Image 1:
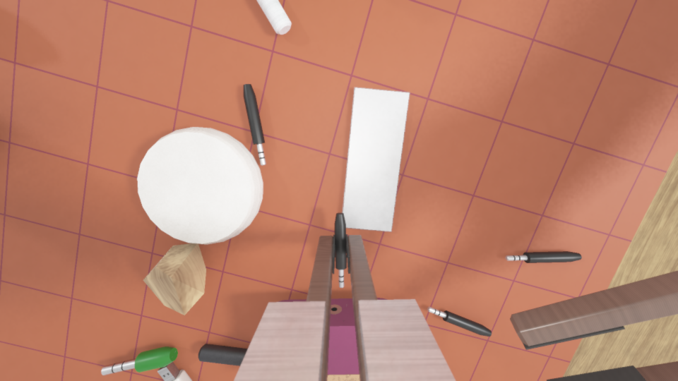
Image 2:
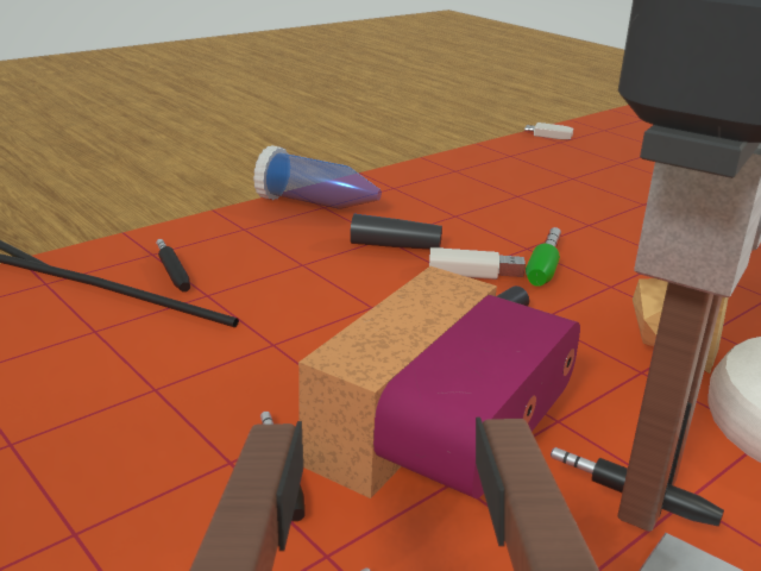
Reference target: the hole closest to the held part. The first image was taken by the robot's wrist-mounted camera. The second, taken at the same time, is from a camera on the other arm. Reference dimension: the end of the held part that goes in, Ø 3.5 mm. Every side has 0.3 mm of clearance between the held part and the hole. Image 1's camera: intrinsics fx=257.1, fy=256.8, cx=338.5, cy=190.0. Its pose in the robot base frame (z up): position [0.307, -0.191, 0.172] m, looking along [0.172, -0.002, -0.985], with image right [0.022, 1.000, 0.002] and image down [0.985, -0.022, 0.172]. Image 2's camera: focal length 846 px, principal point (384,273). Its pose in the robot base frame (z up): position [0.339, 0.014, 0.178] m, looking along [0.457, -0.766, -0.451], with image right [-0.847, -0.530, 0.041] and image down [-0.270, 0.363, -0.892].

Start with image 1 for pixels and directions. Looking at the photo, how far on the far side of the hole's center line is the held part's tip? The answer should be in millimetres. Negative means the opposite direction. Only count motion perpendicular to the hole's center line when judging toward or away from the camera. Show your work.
Image 1: leading end at (341,286), hole at (334,309)
Image 2: leading end at (552,452), hole at (529,410)
Let g be the gap along the axis, d the offset away from image 1's camera, and s the offset to the right in image 1
s ≈ 5.1 mm
In image 1 it looks 13.3 mm out along the axis: 0.82 g + 0.57 d - 0.01 s = 13.3
In image 2 it looks 9.5 mm across the axis (down is positive): 0.8 d + 0.61 s = 9.5
Solving: g = 10.7 mm, d = 8.0 mm
Answer: 8.0

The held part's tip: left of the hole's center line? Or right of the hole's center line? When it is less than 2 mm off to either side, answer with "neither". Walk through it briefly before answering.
Leading end at (341,286), hole at (334,309)
Gap along the axis ≈ 10.7 mm
Pushed straight in, it lands at (341,301)
Its miss has a component of 7.8 px right
Scale that way ≈ 1.52 px/mm
Offset = 7.8 / 1.52 = 5.1 mm
Answer: right

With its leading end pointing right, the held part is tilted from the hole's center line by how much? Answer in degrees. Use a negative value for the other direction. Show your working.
Leading end at (341,286)
50 mm back along its center line: (339,214)
If it were straight, that would be at (339,214)
The difference has a component of 0.0 px right
At about 1.58 px/mm, that's 0.0 / 1.58 = 0.0 mm
Its tail end leans asin(0.0 / 50) = 0° that way
Answer: 0
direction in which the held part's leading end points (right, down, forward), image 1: [0.02, 0.98, 0.17]
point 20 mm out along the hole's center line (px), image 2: (590,433)
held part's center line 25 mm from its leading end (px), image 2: (632,483)
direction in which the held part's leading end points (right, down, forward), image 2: [-0.85, -0.27, 0.46]
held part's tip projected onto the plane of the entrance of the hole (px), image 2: (520,439)
